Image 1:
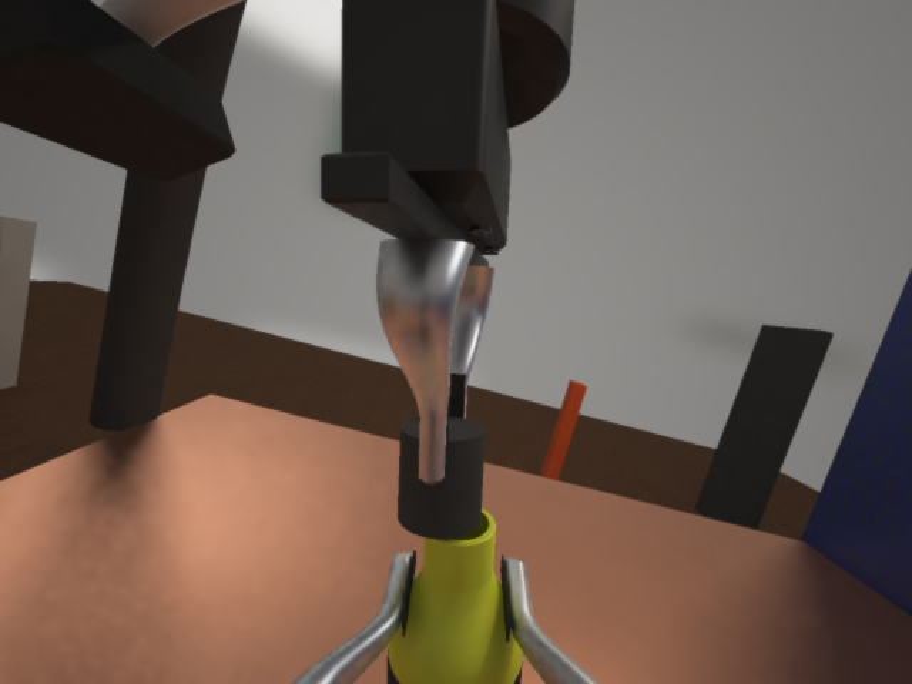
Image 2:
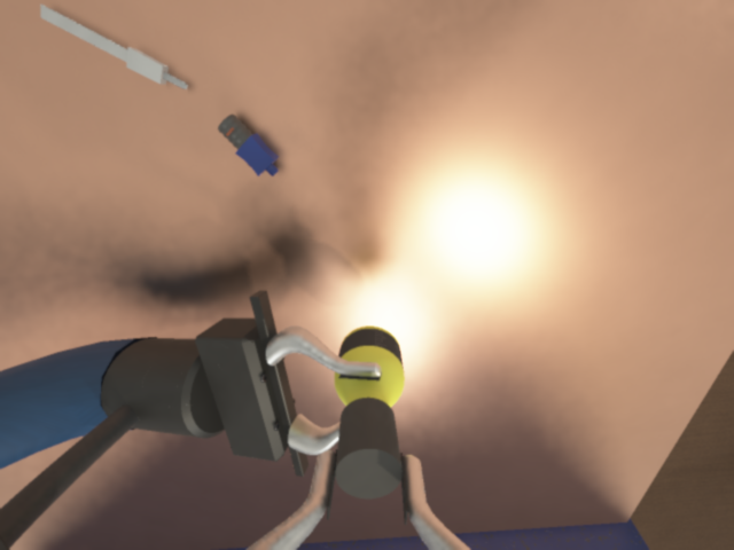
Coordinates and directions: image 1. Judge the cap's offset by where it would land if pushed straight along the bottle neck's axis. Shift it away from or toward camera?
Toward
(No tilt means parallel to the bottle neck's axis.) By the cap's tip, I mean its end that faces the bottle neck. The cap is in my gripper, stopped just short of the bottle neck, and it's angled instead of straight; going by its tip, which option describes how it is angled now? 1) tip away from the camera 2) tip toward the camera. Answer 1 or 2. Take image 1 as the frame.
2
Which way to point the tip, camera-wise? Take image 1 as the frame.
Away from the camera.
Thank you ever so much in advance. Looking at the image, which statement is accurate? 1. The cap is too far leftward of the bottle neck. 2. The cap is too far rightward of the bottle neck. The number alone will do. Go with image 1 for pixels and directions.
1
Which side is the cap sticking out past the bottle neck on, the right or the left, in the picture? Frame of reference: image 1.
left
